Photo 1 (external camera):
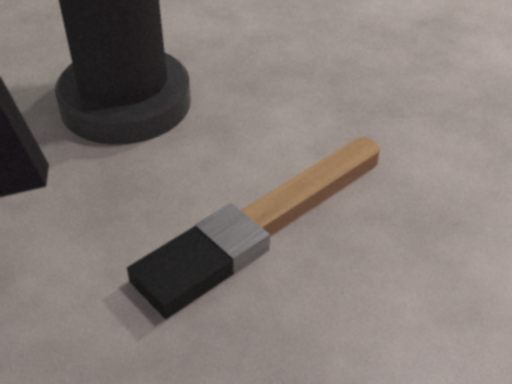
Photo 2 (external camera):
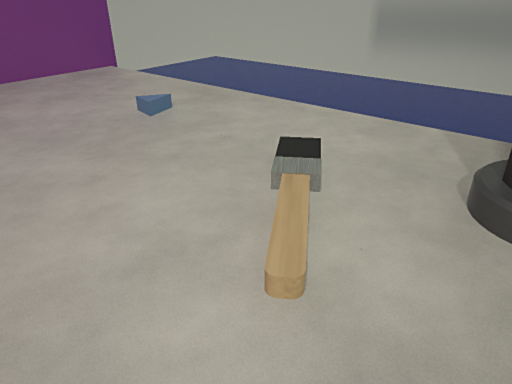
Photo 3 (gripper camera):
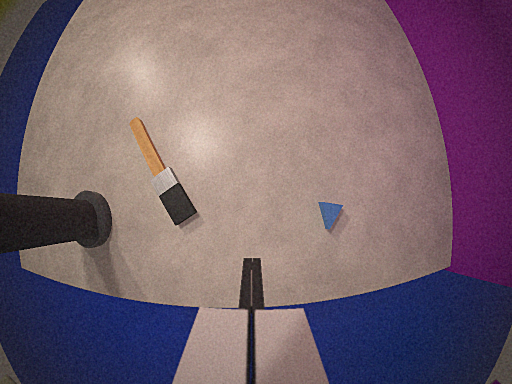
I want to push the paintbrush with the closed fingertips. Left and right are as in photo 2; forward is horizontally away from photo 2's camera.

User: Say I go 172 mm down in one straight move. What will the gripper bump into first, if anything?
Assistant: The table
